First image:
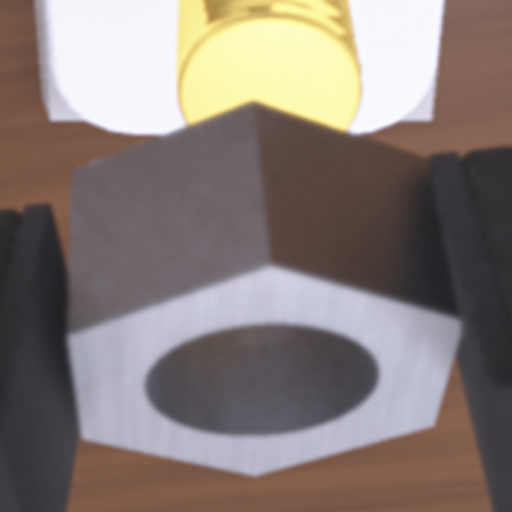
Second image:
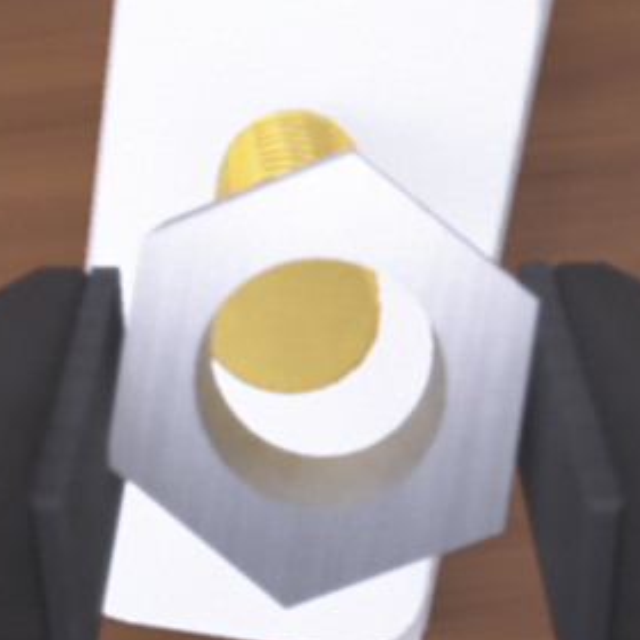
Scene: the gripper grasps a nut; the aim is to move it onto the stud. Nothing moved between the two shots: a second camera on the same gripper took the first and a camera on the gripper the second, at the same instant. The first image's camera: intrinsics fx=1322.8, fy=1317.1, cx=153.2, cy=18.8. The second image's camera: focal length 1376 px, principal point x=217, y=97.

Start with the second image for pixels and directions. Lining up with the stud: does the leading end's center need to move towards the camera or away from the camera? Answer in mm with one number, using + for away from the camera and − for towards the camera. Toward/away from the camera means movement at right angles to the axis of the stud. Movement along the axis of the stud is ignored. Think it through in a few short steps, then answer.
The second image: leading end at x=320, y=344, stud at x=287, y=314
The first image: leading end at x=246, y=219, stud at x=269, y=95
Let g be the gap along the axis, d the offset away from the second image's camera, and s the offset to the right in the second image
s ≈ 2.6 mm
In the second image it looks 2.1 mm out along the axis: 0.43 g + 0.9 d - 0.02 s = 2.1
In the first image it looks 9.3 mm out along the axis: 0.57 g - 0.82 d + 0.05 s = 9.3
Solving: g = 11.6 mm, d = -3.1 mm
Answer: 3.1
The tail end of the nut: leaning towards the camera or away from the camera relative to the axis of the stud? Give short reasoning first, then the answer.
Leading end at x=320, y=344
10 mm back along its center line: x=319, y=372
If it were straight, that would be at x=322, y=412
The difference has a component of 37.4 px towards the camera
At about 13.49 px/mm, that's 37.4 / 13.49 = 2.8 mm
Its tail end leans asin(2.8 / 10) = 16° that way, so its leading end points away from the camera
Answer: towards
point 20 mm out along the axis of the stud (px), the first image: x=281, y=258
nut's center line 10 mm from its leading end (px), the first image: x=257, y=337
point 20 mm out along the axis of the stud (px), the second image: x=283, y=439
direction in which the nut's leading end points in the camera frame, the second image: [0.08, 0.00, 1.00]
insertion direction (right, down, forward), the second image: [0.06, -0.28, 0.96]
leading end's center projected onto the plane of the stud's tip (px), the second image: x=319, y=280
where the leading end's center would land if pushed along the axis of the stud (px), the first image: x=243, y=129
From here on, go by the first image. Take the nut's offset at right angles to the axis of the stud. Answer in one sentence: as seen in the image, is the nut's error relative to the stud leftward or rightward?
Its error is leftward.
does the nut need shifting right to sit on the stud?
yes
